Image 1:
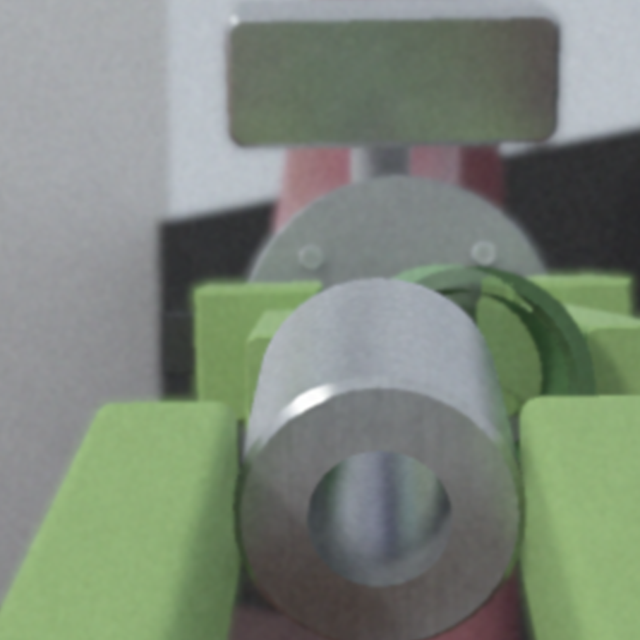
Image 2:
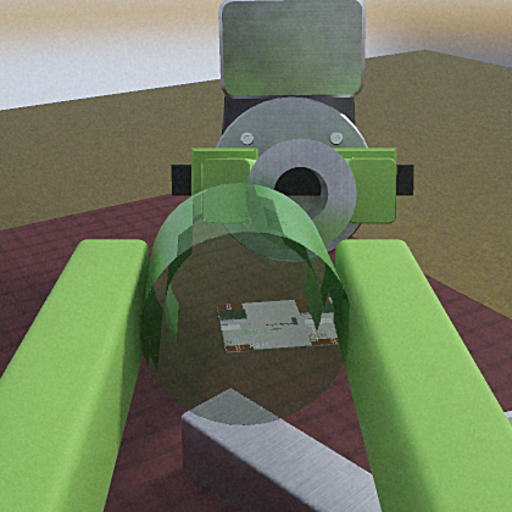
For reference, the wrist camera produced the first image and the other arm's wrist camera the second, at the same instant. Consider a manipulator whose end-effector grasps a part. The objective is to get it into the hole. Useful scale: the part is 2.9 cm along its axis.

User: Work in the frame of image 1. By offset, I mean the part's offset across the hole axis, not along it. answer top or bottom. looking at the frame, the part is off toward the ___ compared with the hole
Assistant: top

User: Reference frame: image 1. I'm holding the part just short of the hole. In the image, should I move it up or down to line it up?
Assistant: down

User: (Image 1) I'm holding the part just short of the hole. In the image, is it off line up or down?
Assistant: up

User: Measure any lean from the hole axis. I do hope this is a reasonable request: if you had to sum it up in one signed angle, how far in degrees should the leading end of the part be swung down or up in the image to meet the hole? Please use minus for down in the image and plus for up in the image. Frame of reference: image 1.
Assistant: -14.0°

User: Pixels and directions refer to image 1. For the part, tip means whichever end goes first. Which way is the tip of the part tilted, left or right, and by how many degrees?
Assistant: Right, 5.5 degrees

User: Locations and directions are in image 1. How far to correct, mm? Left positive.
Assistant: -14 mm
